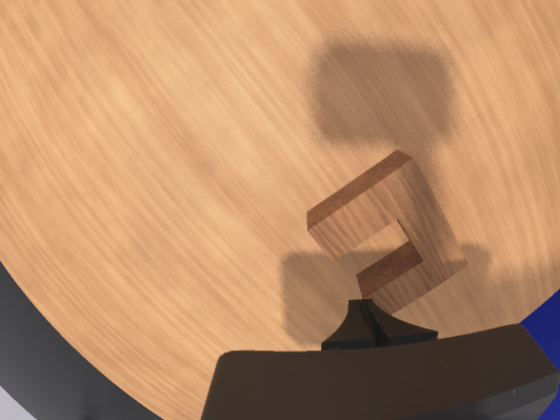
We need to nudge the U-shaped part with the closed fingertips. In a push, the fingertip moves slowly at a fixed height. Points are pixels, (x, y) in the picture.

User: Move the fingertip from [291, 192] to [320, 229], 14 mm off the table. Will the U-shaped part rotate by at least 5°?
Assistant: Yes
